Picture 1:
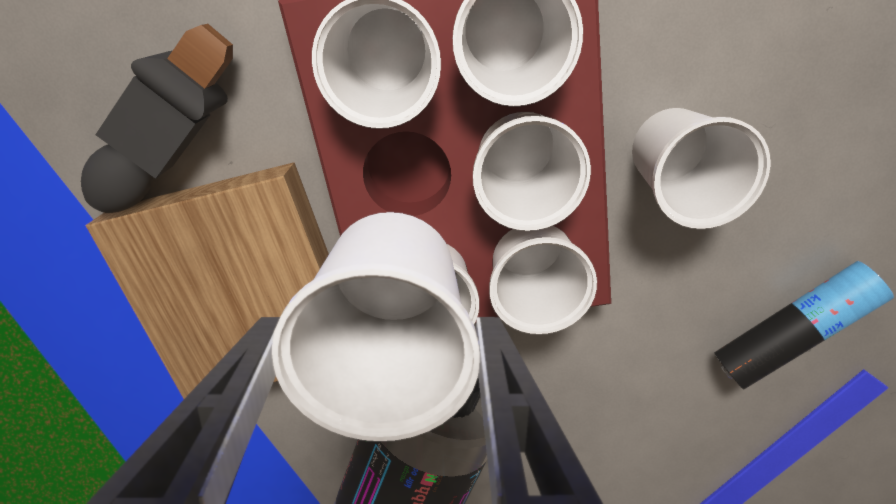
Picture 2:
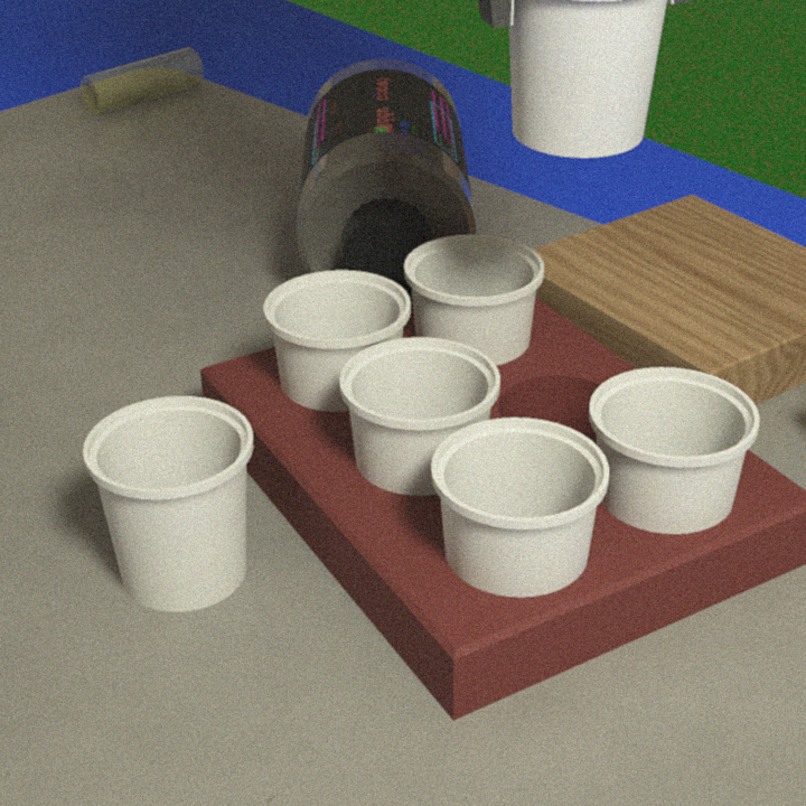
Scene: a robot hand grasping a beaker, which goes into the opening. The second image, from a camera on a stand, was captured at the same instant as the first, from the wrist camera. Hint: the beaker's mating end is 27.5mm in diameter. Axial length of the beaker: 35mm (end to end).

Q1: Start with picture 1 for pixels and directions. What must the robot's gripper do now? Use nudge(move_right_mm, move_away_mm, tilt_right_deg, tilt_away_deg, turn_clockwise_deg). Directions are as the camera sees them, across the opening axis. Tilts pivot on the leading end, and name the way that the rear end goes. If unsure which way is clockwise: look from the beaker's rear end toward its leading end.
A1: nudge(0.0, 0.2, 0, 0, 0)
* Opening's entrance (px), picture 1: [407, 175]
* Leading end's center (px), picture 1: [392, 269]
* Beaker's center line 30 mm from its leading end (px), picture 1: [379, 344]
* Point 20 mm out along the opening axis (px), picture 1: [404, 195]
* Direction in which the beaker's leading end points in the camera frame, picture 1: [-0.01, -0.42, 0.91]
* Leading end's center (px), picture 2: [577, 131]
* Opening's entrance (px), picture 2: [560, 408]
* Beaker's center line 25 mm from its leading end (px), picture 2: [585, 14]
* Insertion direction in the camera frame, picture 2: [0.01, 0.84, 0.54]
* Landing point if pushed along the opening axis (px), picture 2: [560, 408]
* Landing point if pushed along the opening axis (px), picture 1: [407, 174]
